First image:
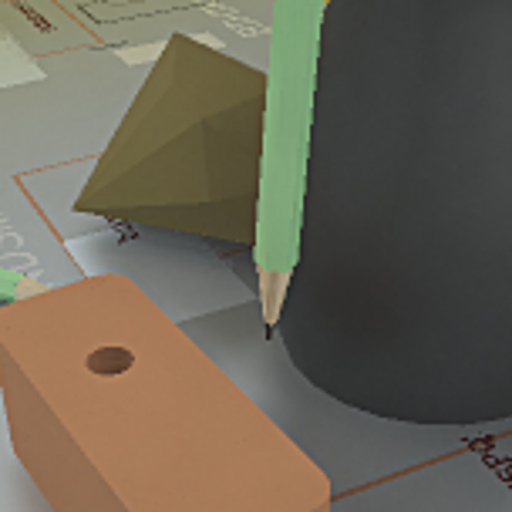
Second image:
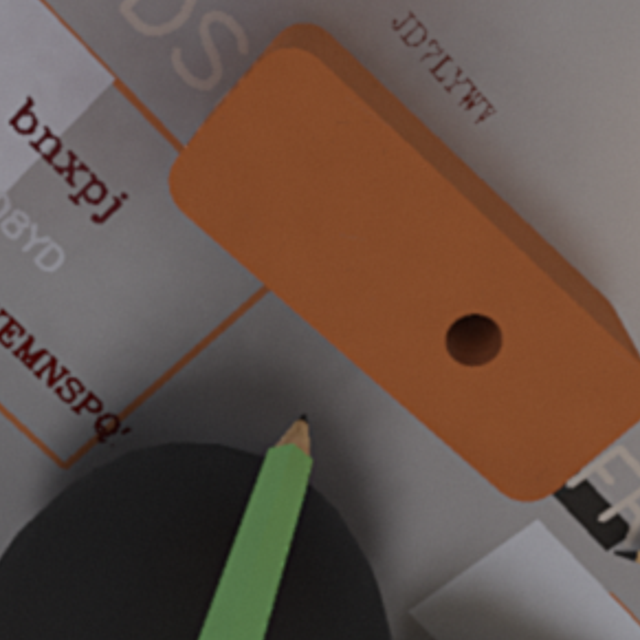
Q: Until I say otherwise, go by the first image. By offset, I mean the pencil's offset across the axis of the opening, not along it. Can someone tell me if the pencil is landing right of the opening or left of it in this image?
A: It's landing right of it.
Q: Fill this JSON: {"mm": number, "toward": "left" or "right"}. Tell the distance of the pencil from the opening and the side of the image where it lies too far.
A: {"mm": 28, "toward": "right"}
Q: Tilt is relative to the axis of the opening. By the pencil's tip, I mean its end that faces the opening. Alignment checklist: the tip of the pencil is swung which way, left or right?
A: left
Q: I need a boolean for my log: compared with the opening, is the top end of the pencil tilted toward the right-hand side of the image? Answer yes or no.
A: yes
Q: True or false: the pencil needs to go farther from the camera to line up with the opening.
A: False
